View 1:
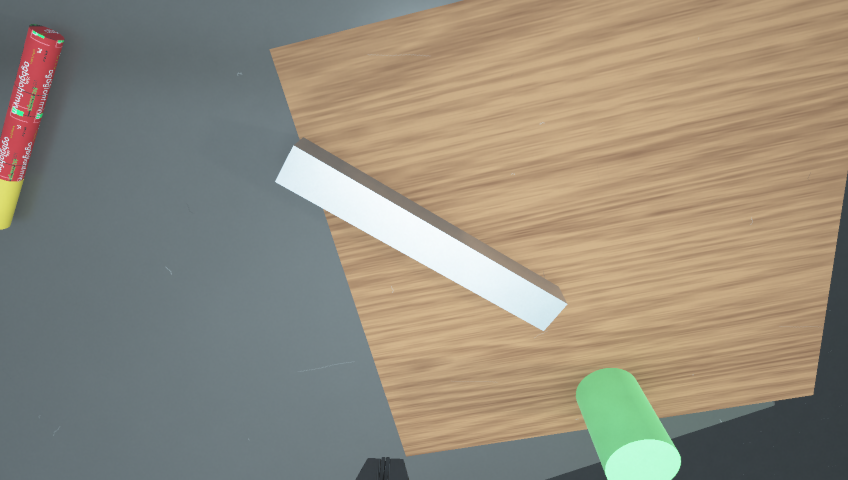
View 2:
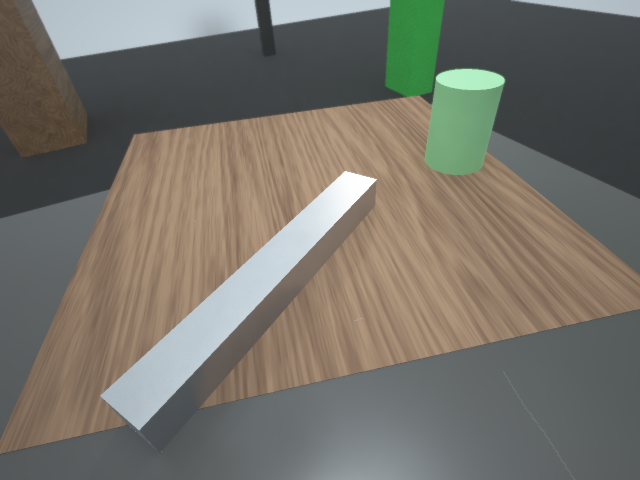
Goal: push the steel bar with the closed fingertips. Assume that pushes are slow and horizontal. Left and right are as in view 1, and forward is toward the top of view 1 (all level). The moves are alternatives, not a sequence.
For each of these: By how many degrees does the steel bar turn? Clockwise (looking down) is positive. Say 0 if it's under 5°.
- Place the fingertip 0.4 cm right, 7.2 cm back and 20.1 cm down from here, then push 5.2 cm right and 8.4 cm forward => -39
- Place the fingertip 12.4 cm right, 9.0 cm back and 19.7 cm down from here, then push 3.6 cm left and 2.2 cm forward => 0
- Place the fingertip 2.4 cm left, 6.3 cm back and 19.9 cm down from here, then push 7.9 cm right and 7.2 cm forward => -31
